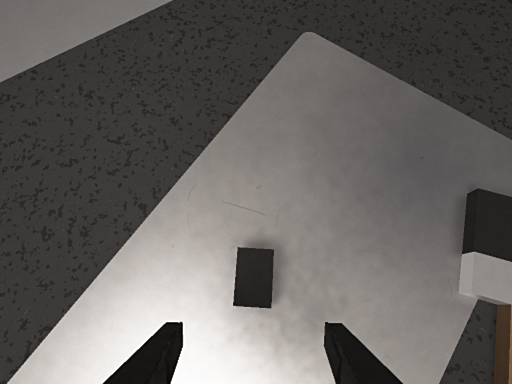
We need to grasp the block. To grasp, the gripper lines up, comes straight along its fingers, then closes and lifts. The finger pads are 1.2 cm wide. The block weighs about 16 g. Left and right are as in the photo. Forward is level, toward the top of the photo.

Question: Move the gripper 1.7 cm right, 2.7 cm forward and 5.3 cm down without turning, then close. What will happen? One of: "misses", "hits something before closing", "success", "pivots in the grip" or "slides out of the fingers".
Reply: success
